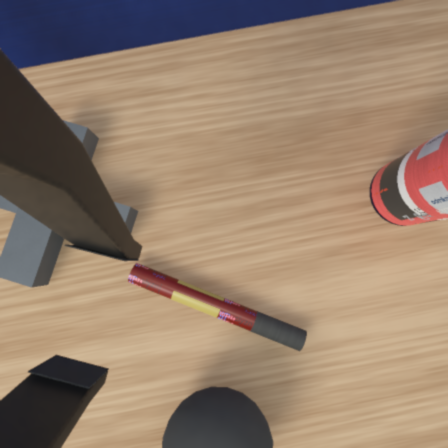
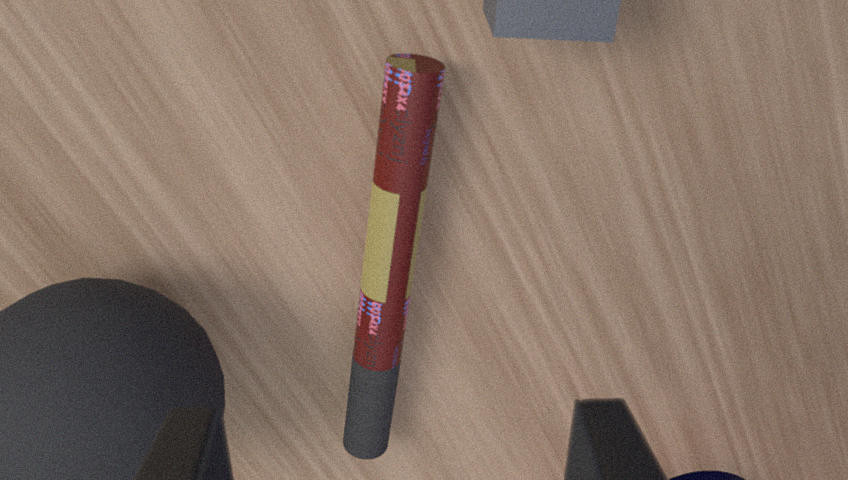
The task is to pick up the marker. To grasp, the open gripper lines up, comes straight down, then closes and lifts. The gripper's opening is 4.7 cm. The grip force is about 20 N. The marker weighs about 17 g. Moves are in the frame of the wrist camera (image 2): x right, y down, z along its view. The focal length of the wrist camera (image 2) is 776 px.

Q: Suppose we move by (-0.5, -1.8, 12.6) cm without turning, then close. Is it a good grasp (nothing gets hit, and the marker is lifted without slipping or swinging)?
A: No

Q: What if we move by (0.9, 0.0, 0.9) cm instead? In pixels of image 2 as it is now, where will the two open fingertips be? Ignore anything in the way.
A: (305, 451) and (613, 444)
